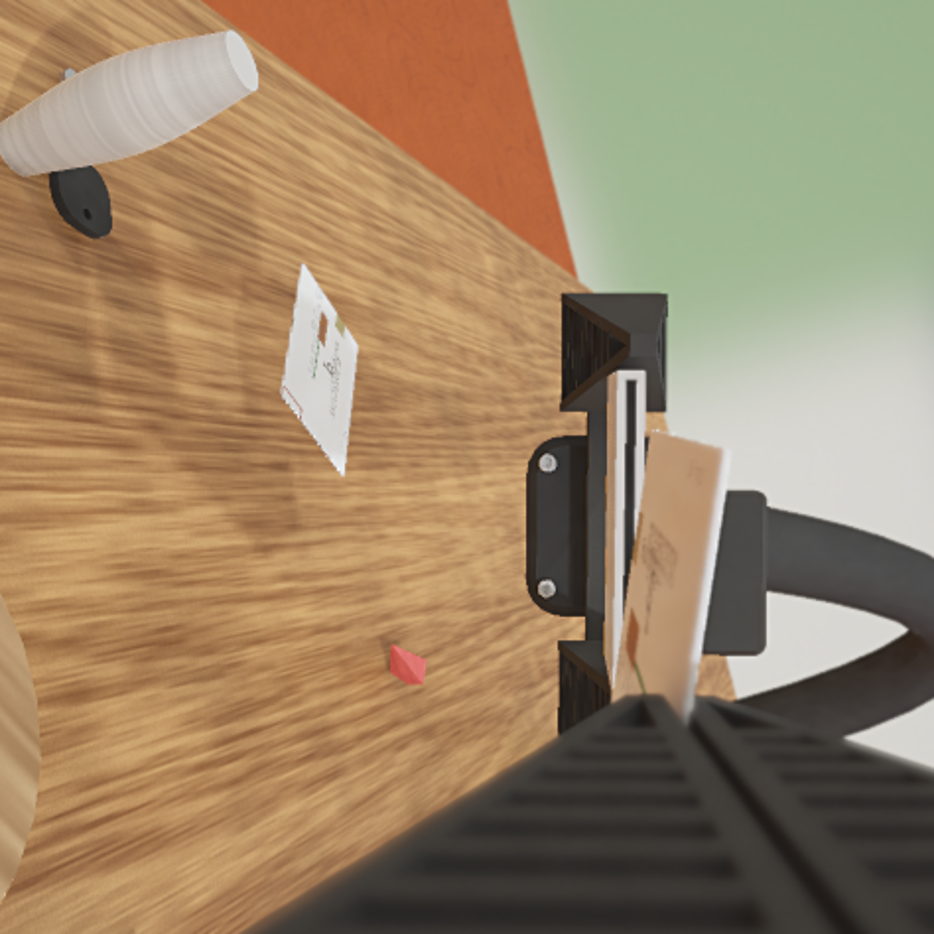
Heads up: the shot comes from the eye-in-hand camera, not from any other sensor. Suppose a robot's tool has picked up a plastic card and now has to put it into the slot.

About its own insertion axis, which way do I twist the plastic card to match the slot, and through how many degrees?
Counterclockwise, through 7 degrees.
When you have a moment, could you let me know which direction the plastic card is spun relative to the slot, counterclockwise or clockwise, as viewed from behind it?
Clockwise
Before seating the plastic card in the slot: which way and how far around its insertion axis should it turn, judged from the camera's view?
counterclockwise 7°
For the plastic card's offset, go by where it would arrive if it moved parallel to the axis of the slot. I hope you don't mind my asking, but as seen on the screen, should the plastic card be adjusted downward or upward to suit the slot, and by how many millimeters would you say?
Upward, 8 mm
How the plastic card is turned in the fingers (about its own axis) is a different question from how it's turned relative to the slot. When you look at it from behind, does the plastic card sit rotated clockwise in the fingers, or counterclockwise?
clockwise
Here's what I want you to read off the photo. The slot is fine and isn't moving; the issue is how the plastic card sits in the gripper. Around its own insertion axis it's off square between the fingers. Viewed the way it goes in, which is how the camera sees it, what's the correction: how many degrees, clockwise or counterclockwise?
7 degrees counterclockwise
